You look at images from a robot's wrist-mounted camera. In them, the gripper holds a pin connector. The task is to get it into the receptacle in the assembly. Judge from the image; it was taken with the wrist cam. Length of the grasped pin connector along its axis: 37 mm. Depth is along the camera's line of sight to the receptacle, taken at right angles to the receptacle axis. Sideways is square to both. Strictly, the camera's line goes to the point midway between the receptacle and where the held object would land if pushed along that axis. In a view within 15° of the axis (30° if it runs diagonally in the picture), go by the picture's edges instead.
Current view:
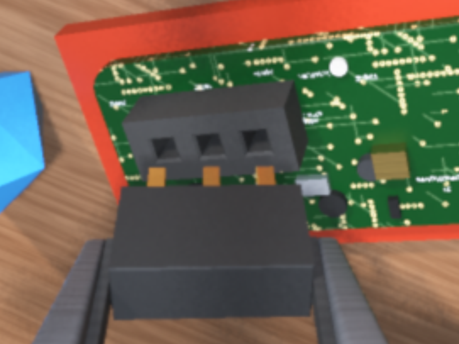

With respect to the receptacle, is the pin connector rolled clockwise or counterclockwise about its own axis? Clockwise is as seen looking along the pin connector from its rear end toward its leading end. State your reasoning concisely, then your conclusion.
Across its leading end, its midline runs from [149, 174] to [272, 172]
Matched to the receptacle, that would run from [152, 187] to [271, 160]
So it's rolled about 15° clockwise
So: Clockwise
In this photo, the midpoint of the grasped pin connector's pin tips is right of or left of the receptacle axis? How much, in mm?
Right, 3.2 mm
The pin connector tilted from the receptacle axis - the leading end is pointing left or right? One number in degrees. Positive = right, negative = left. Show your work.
Leading end at [211, 173]
30 mm back along its center line: [211, 268]
If it were straight, that would be at [169, 264]
The difference has a component of 40.1 px right
At about 5.24 px/mm, that's 40.1 / 5.24 = 7.7 mm
Its rear end leans asin(7.7 / 30) = 15° that way, so its leading end points left
So: -15
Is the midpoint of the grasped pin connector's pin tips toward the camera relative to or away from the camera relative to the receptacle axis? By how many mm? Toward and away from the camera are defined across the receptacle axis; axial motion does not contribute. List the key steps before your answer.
Leading end at [211, 173], receptacle at [209, 146]
Gap along the axis ≈ 14.6 mm
Pushed straight in, it lands at [227, 138]
Its miss has a component of 15.1 px toward the camera
Scale that way ≈ 3.31 px/mm
Offset = 15.1 / 3.31 = 4.6 mm
So: Toward, 4.6 mm
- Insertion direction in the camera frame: [0.24, -0.48, 0.84]
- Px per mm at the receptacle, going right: 4.1
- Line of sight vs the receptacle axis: 37°
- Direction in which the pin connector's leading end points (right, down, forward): [-0.03, -0.50, 0.87]
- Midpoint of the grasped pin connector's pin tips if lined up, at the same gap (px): [191, 181]
